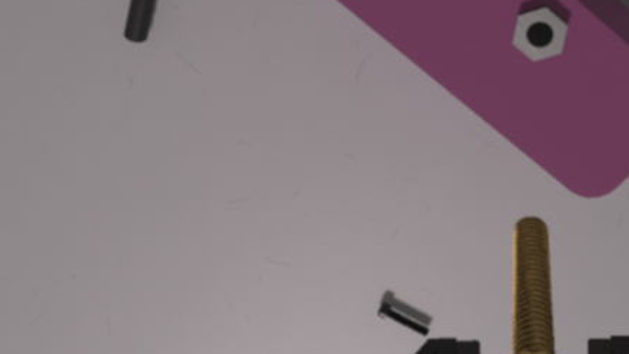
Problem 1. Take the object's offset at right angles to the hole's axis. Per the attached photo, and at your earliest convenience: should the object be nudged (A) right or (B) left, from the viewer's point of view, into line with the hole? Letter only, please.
A
